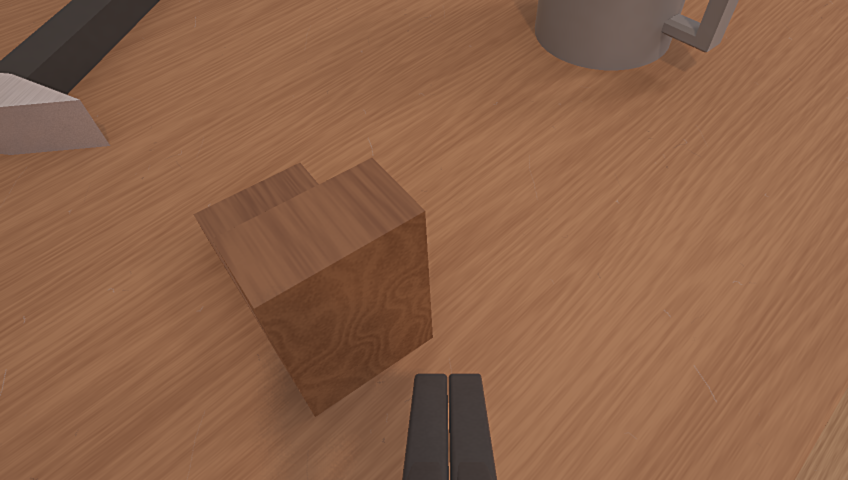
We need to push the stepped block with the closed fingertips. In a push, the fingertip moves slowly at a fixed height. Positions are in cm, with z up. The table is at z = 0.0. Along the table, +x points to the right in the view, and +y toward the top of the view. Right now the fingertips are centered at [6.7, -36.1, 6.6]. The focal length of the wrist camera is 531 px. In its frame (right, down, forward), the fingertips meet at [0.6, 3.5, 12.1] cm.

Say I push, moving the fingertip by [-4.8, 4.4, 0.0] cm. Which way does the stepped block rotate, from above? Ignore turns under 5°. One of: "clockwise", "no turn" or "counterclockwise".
clockwise
